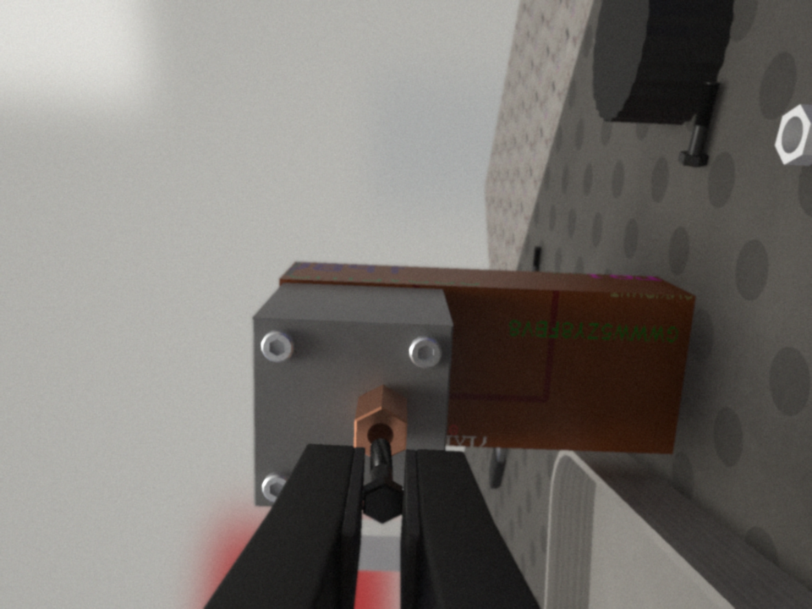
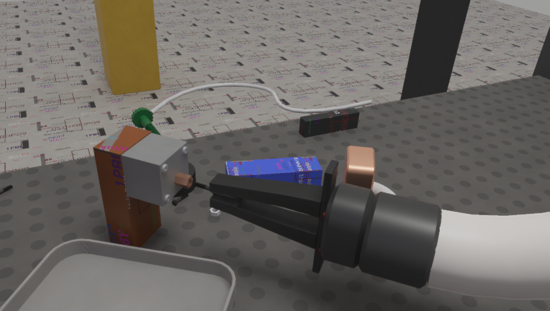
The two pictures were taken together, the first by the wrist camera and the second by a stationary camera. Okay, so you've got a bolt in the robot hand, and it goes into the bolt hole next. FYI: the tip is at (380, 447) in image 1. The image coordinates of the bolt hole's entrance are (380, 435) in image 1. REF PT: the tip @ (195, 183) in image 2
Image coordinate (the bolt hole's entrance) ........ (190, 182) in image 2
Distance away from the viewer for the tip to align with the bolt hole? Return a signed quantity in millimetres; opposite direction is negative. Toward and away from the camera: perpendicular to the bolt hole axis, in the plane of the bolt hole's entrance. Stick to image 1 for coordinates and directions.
-0.1
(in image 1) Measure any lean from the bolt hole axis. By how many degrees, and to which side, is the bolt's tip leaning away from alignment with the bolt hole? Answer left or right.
3 degrees, left
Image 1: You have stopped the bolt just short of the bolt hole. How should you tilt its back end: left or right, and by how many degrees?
Left, 3°
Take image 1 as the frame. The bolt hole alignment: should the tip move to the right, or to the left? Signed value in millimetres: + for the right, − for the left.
-0.2
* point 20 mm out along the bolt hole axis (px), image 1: (376, 486)
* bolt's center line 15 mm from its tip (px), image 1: (382, 487)
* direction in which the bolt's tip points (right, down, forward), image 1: [-0.06, -0.23, 0.97]
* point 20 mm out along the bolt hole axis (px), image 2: (210, 187)
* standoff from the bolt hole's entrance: 5.1 mm
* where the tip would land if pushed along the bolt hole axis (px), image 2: (189, 182)
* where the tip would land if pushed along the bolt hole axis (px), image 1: (381, 435)
